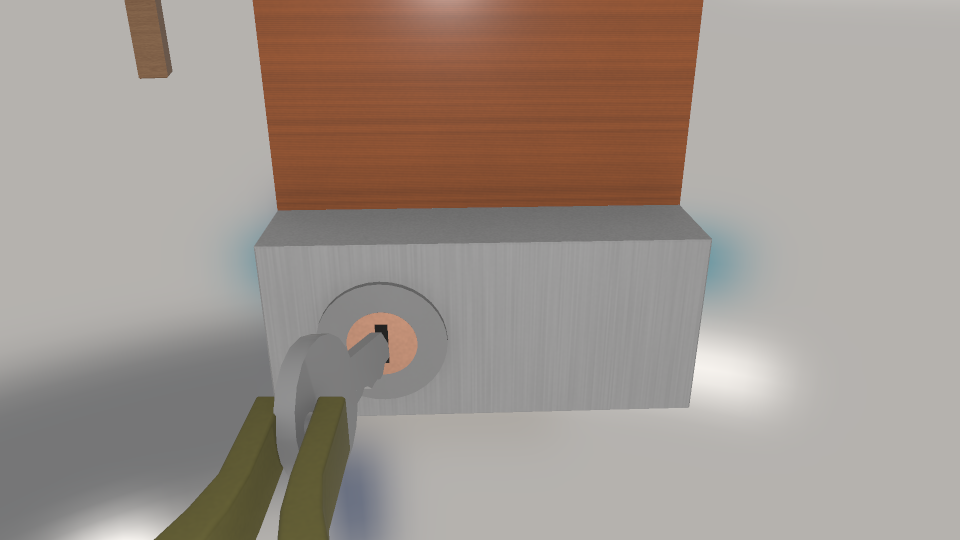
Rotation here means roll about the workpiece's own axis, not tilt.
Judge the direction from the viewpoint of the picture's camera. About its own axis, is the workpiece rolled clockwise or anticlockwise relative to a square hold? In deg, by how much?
5 degrees anticlockwise
